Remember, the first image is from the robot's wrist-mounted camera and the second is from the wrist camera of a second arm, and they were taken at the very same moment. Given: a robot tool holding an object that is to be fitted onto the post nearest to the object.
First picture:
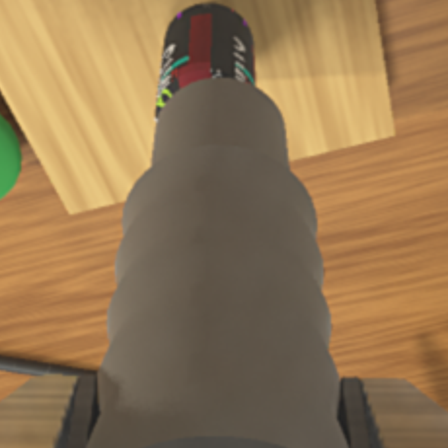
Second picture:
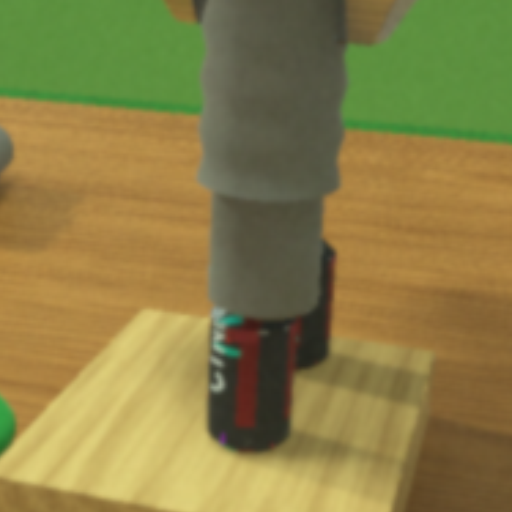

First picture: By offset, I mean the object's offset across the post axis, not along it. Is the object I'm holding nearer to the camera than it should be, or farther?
It's farther than it should be.
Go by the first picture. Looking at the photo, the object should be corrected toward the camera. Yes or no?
Yes
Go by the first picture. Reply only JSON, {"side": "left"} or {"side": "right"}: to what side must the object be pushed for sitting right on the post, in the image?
{"side": "left"}
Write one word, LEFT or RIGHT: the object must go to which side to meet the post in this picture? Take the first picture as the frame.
LEFT
